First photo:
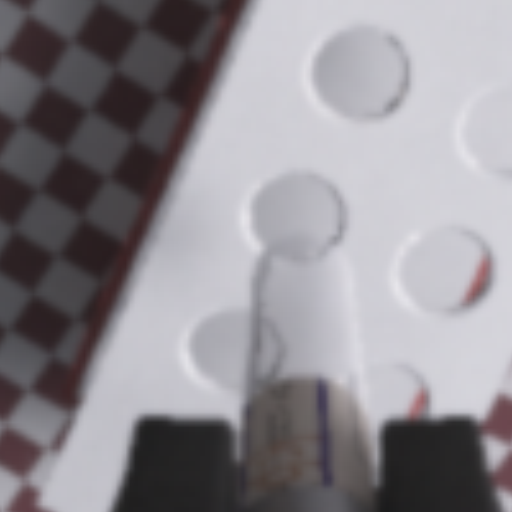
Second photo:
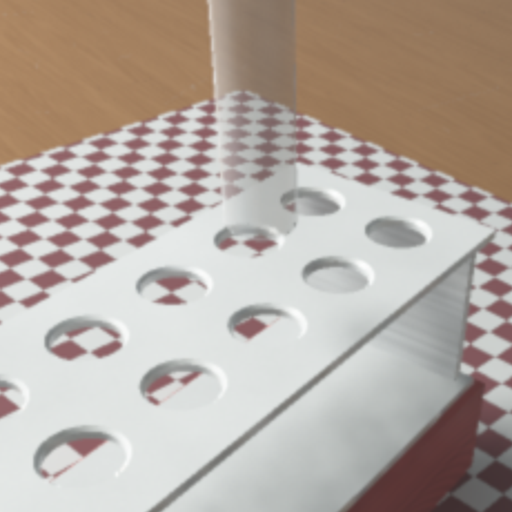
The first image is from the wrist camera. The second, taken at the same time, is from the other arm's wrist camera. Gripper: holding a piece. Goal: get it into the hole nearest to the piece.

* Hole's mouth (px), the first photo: [293, 218]
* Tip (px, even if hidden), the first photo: [301, 276]
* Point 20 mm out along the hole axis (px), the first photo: [294, 260]
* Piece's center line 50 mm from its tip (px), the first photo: [304, 427]
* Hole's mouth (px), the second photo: [267, 324]
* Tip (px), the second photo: [260, 225]
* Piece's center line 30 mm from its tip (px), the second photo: [254, 65]
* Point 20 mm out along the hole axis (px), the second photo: [263, 237]
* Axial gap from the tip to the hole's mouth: 21.6 mm
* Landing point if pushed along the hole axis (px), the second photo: [264, 318]
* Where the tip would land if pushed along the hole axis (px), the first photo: [300, 229]
